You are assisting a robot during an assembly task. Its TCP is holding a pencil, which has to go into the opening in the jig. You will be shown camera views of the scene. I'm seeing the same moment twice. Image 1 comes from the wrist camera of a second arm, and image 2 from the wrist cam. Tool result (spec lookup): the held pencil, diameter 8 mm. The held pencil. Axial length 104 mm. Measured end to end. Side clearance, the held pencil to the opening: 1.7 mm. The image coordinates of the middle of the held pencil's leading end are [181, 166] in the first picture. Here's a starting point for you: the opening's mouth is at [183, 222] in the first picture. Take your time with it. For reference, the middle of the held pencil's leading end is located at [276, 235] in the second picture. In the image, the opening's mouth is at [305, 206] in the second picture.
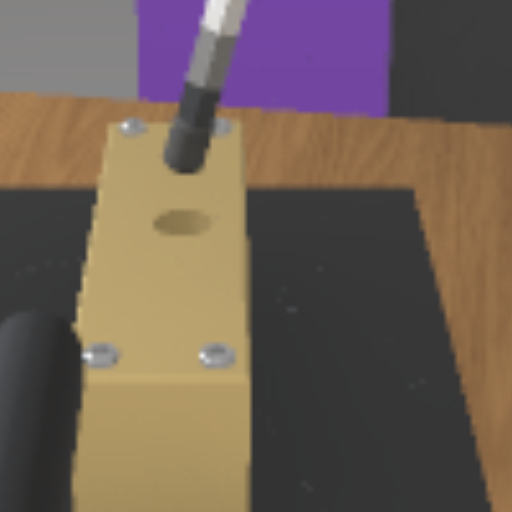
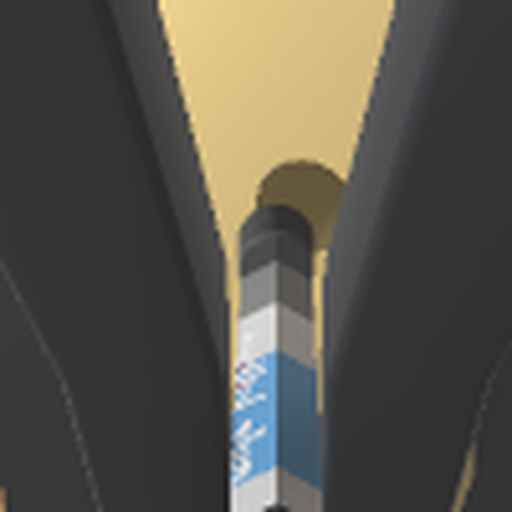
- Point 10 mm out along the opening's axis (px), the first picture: [182, 176]
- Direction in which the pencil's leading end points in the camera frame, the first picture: [-0.24, 0.88, 0.41]
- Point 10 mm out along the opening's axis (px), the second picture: [282, 236]
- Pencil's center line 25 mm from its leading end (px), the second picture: [275, 324]
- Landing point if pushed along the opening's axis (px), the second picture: [303, 201]
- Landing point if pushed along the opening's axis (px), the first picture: [182, 221]
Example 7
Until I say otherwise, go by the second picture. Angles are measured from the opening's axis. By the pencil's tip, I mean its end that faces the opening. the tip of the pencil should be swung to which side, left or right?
right
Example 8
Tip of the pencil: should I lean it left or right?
Right.
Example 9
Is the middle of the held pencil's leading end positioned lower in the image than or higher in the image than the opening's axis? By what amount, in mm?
0.7 mm higher
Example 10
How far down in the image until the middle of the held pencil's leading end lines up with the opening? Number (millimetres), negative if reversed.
0.7
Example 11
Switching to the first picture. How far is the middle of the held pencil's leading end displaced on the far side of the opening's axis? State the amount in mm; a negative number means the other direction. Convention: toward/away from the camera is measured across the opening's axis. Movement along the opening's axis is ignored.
0.7
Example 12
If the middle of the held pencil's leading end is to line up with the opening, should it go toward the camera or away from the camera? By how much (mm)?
0.7 mm toward
